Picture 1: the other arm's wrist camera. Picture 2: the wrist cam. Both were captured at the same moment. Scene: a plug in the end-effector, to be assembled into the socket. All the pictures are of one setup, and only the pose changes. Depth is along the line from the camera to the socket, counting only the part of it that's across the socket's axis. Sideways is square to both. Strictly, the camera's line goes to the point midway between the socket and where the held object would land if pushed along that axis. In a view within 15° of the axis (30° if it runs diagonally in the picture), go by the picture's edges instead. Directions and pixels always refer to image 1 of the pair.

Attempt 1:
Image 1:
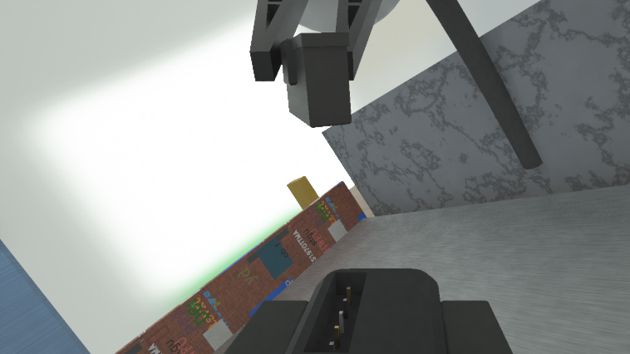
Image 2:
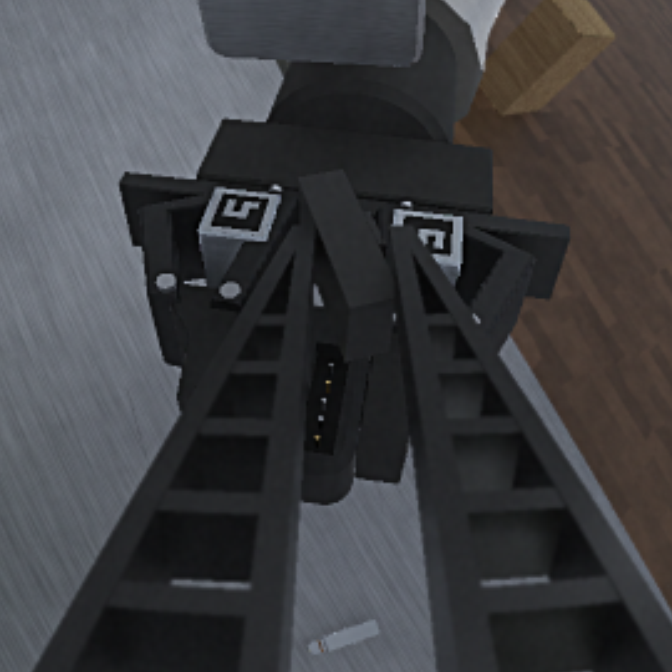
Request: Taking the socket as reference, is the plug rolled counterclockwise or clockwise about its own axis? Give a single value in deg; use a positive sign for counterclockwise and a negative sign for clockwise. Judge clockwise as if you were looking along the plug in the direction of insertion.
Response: 26
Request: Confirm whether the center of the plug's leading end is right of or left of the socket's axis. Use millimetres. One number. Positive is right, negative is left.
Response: -2.8
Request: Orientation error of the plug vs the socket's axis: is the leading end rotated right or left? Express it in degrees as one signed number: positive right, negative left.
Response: 2

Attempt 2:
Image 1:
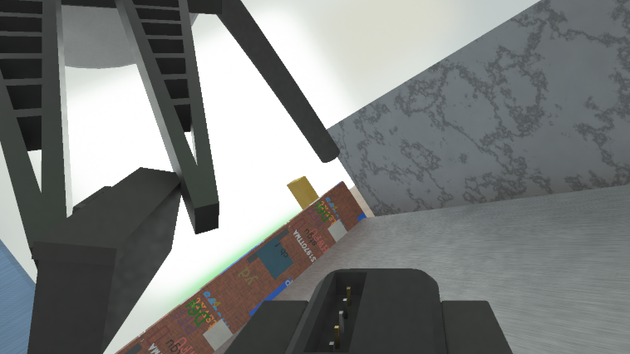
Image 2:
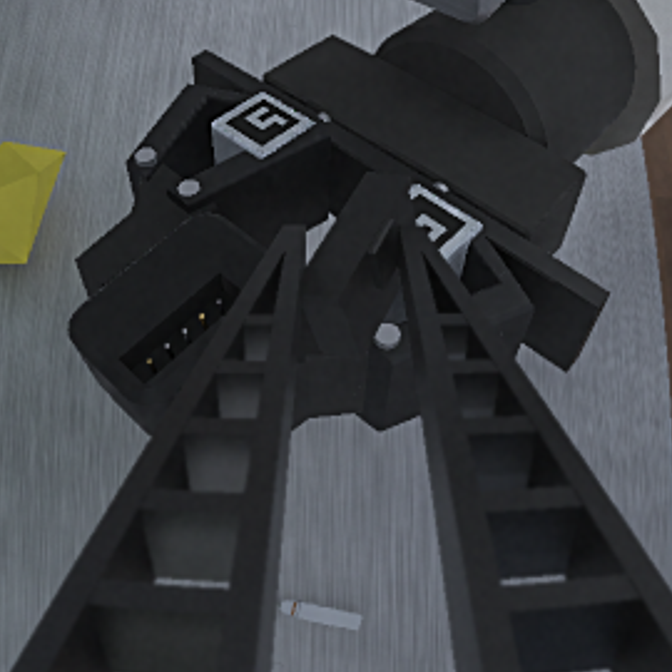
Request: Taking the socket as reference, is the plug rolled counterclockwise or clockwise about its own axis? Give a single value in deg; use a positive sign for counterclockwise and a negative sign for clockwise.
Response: 17
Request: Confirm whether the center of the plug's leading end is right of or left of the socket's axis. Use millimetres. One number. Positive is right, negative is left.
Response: -33.3
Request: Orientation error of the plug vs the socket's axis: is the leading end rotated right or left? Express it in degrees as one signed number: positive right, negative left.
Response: -14

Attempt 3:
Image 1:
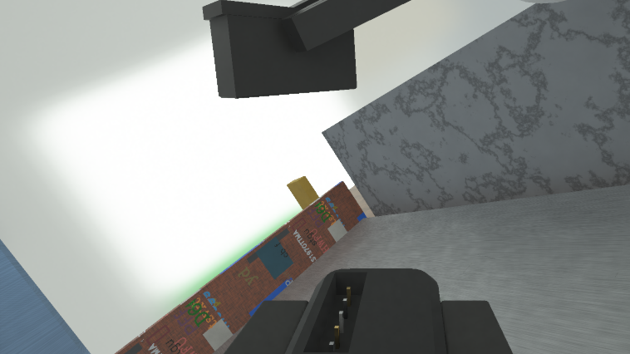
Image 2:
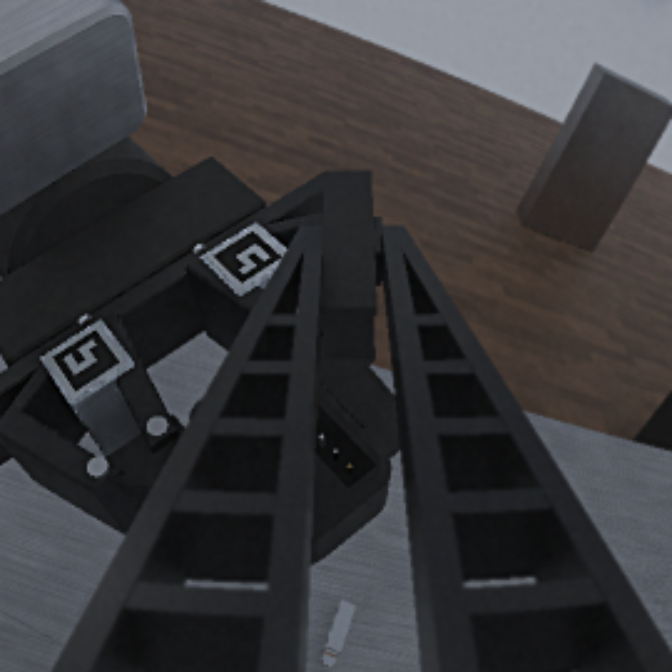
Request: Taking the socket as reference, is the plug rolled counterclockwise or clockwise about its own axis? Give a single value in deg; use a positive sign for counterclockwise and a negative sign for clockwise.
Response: -41
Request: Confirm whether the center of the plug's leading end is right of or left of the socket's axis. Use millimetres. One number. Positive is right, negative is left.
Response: -6.3
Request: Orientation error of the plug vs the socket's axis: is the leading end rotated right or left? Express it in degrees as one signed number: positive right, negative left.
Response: 1

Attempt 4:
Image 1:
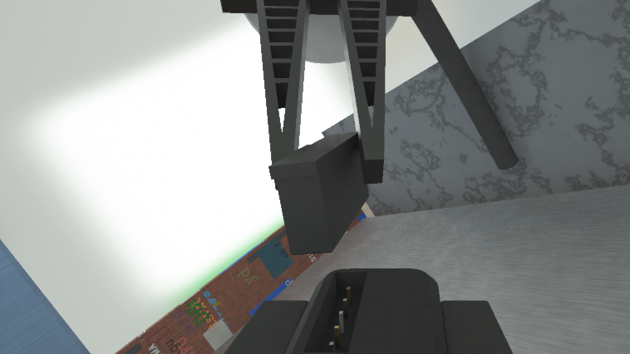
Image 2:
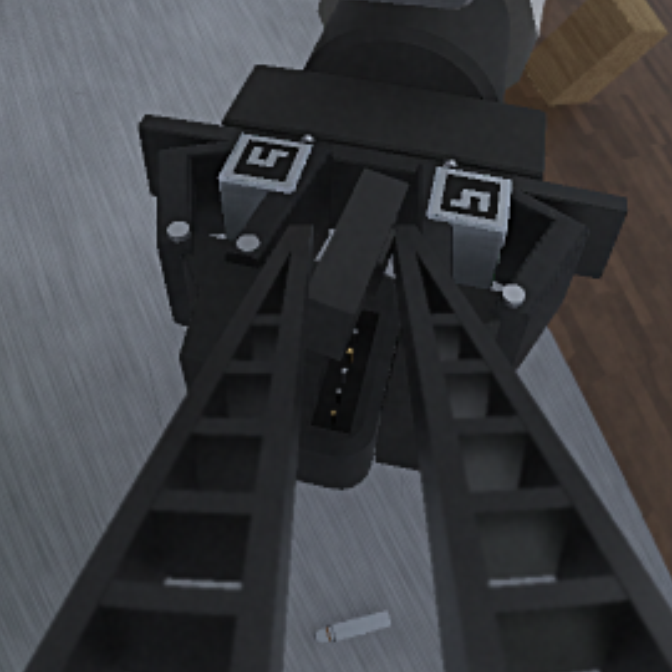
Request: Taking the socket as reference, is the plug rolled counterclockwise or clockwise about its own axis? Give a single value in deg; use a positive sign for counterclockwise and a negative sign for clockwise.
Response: -6
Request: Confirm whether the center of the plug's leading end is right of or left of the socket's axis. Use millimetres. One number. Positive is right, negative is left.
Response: 0.1
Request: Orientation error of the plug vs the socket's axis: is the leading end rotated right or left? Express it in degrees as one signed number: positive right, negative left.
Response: 7
